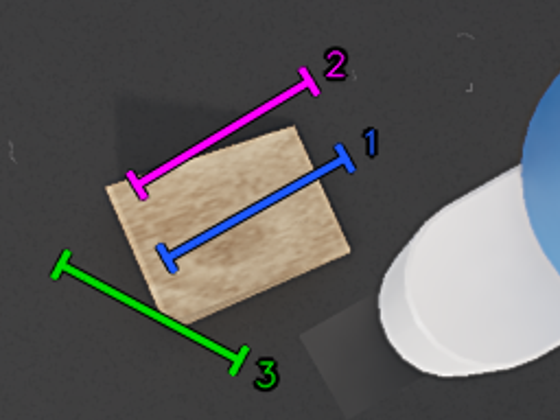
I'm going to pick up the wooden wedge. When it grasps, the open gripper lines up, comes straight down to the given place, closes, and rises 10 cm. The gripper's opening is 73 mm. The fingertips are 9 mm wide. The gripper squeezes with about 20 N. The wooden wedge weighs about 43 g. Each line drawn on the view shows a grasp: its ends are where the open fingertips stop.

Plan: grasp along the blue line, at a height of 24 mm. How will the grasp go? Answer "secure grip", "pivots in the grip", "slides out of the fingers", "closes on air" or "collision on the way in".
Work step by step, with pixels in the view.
Open fingertips: [166, 258] and [345, 158]
Way in: a finger hits the wooden wedge at [142, 256].
Answer: collision on the way in
